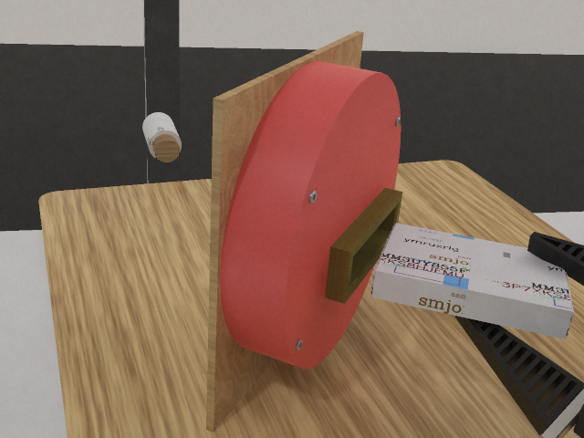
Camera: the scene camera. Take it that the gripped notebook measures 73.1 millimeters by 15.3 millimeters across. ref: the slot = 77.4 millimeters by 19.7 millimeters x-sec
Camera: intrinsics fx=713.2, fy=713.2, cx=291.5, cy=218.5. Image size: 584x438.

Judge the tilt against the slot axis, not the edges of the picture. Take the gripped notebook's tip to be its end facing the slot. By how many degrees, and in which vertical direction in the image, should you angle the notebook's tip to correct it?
4.4° up
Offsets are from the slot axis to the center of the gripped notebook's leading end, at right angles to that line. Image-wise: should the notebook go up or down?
Up
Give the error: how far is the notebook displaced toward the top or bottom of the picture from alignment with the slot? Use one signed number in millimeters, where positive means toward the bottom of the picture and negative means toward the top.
+6.0 mm
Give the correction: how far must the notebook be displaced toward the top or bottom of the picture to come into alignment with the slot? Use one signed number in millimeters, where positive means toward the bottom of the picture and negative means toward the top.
-6.0 mm
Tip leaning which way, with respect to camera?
Toward the camera.
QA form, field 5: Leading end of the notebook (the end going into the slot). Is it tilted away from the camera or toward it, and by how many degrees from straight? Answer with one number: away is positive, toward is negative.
-7.8°
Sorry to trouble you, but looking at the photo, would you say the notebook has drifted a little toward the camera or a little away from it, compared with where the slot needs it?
toward
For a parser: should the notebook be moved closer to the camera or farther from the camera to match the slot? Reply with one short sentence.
It should be moved farther from the camera.
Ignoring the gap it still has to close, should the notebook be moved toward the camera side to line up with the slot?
No
